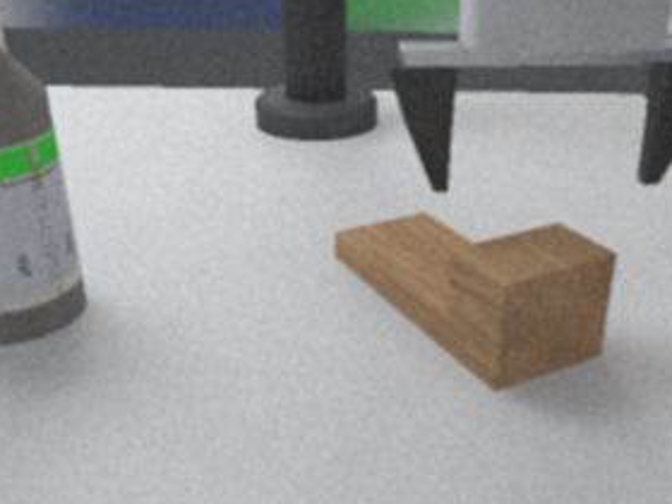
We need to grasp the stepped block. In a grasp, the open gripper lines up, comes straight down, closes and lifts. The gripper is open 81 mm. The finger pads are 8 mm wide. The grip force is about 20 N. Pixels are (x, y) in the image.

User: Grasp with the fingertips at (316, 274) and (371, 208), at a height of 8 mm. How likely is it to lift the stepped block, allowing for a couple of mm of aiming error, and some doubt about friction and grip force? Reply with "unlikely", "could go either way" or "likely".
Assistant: unlikely
